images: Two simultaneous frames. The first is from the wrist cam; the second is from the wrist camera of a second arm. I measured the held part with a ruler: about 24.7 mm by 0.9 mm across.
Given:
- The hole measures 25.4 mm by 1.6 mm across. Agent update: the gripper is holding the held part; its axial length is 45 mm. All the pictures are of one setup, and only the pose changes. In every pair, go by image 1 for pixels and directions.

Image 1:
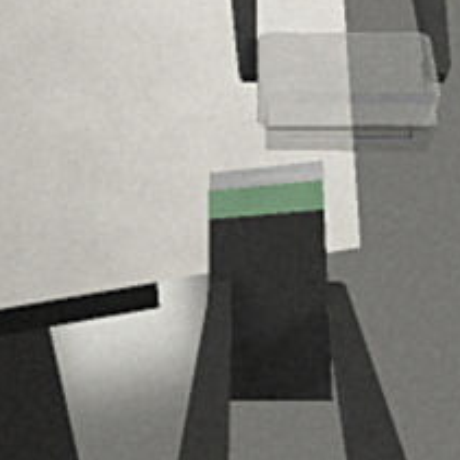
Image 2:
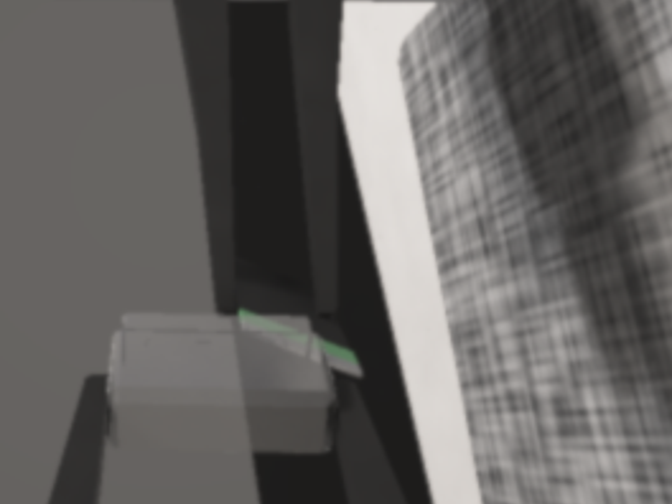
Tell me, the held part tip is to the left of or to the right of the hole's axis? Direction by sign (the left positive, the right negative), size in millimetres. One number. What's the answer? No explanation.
17.7
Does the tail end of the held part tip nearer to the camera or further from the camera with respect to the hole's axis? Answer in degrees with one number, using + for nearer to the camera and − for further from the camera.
-12.9
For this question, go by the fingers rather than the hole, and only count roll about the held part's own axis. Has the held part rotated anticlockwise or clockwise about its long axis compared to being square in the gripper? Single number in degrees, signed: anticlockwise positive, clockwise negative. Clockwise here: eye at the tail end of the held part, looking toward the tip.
21.0
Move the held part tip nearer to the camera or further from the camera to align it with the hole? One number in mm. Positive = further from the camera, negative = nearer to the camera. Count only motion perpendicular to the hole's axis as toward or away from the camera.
-4.1
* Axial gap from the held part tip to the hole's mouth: 3.5 mm

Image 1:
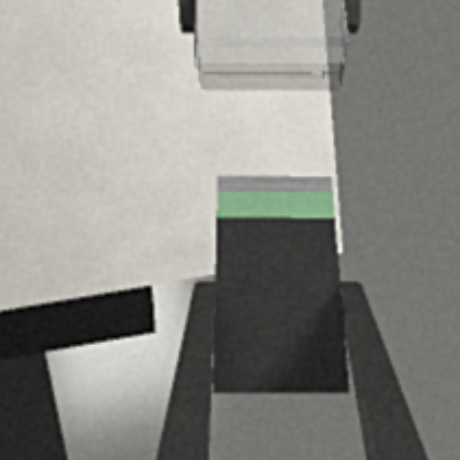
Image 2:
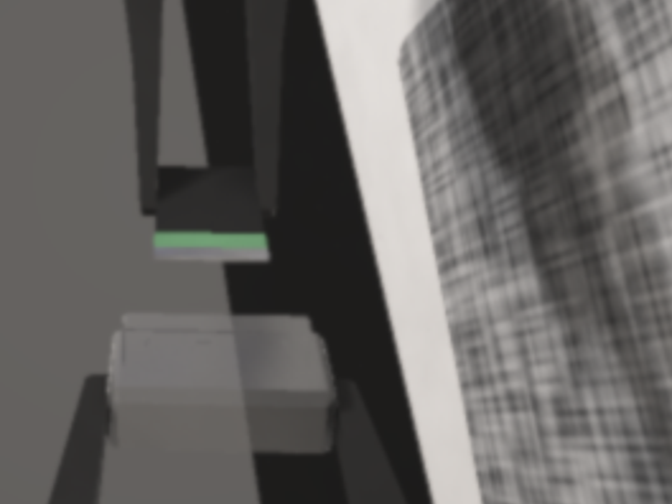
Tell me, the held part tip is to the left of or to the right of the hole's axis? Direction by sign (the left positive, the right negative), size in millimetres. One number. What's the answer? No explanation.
0.0
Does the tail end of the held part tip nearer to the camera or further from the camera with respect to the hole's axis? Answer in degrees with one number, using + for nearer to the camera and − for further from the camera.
0.0
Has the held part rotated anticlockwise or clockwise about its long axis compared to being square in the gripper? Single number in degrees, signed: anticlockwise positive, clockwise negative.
0.0
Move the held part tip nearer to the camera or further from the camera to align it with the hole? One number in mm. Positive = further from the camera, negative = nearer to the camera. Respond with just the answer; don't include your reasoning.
0.0
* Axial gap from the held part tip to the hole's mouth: 27.6 mm

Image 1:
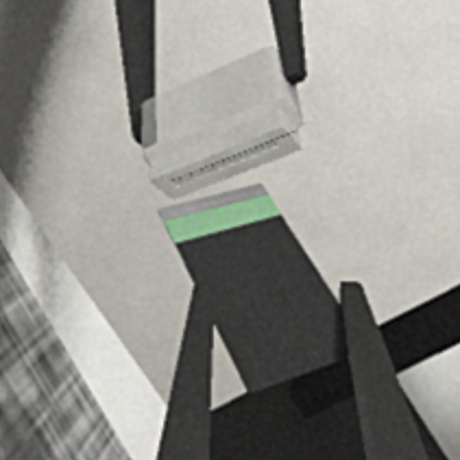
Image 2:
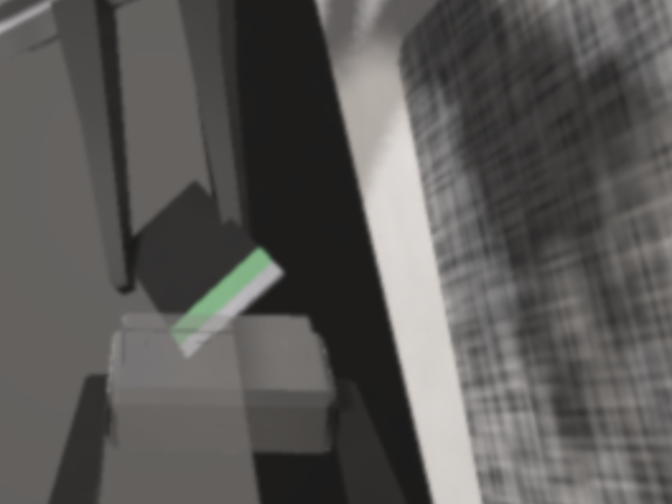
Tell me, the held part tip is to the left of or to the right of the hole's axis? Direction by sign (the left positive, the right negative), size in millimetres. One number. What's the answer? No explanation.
3.7
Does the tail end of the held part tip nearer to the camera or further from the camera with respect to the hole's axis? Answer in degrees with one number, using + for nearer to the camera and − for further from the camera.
8.1
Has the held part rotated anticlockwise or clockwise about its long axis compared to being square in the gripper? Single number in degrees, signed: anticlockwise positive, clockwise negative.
-7.0
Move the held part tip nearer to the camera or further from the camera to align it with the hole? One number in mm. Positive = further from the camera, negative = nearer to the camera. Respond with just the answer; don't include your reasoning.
-1.7
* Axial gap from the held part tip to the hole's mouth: 6.7 mm

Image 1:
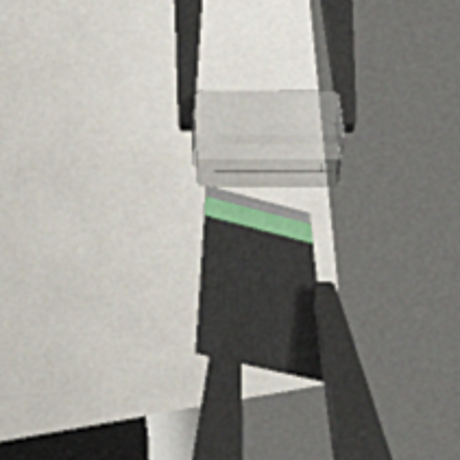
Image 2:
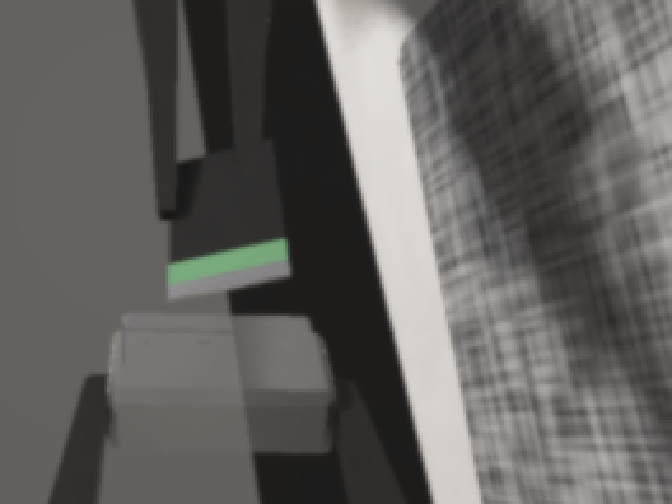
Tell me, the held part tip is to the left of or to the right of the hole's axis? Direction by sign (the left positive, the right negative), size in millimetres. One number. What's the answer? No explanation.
2.5
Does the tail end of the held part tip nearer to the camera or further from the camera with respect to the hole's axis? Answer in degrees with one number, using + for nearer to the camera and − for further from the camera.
11.2
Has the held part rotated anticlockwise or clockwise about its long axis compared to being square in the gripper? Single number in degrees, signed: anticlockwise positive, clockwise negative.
-18.6
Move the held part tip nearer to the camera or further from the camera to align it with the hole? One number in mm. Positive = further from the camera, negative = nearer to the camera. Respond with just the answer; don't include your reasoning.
3.7
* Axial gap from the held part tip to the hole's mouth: 11.1 mm

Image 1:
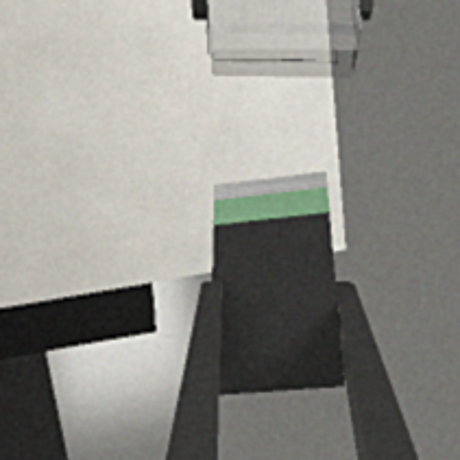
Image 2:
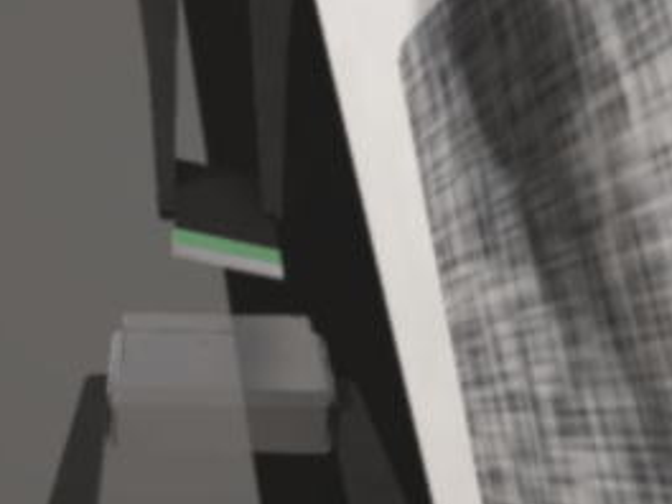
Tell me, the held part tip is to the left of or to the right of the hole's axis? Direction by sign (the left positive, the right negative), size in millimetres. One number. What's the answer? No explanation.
4.2
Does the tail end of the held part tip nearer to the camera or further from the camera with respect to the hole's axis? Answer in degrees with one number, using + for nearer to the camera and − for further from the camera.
2.2
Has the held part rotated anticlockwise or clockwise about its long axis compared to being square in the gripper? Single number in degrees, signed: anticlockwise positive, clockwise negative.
13.0
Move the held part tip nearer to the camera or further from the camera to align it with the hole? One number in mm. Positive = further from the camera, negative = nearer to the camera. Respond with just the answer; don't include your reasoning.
-2.9
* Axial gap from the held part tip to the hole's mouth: 29.9 mm

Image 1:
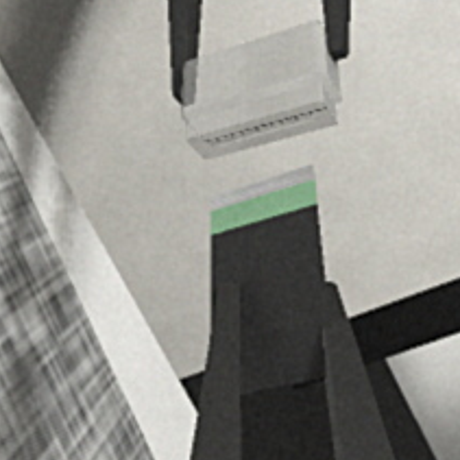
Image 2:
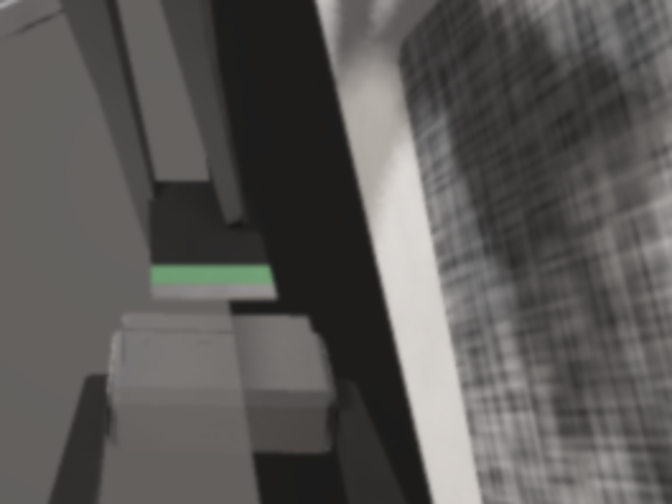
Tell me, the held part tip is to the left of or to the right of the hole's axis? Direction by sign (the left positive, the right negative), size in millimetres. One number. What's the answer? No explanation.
0.2
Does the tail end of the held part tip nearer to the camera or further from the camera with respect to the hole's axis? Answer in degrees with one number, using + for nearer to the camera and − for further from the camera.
4.9
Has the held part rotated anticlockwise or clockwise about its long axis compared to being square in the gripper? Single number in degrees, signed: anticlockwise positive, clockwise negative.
27.5
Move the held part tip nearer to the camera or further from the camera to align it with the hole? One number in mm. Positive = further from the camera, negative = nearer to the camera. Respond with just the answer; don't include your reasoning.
-0.1
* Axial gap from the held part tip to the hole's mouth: 13.1 mm
